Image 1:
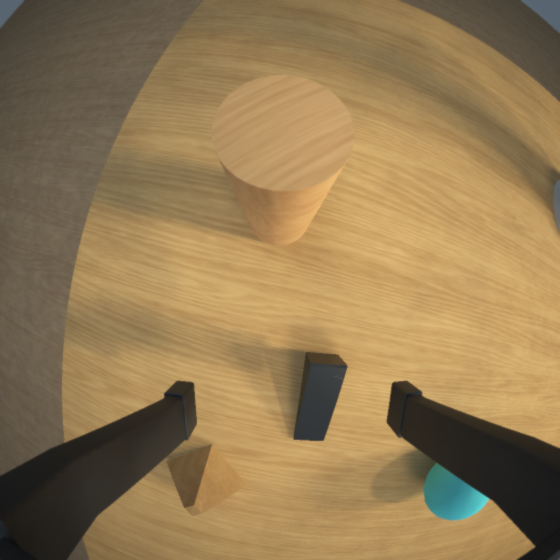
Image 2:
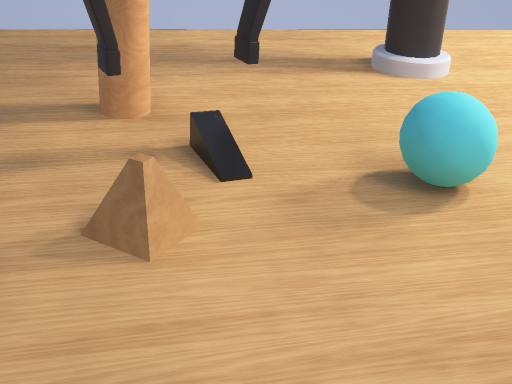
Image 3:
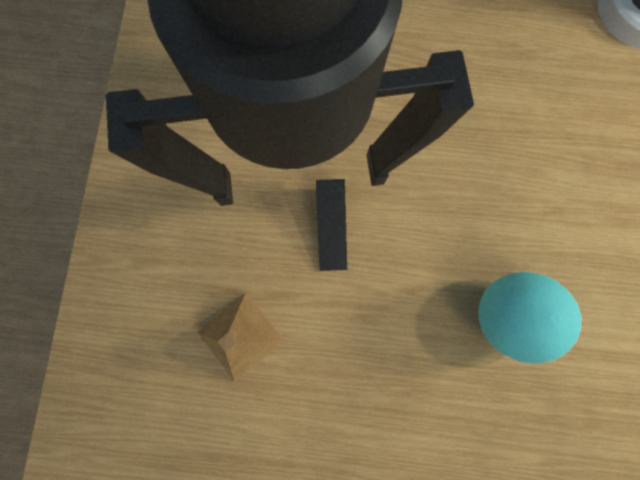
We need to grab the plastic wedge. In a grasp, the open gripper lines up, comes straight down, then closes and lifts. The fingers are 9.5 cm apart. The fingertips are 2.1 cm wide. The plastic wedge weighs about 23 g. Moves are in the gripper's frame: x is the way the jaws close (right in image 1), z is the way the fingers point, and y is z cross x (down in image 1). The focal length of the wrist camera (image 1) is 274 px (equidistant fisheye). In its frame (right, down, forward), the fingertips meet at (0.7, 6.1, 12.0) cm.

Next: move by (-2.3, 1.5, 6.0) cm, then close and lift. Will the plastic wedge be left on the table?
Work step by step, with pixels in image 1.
Open fingertips: (189, 385) and (323, 390)
Their height above the table: 0.7 cm
Way in: a finger hits the plastic wedge at (341, 382).
Answer: Yes.
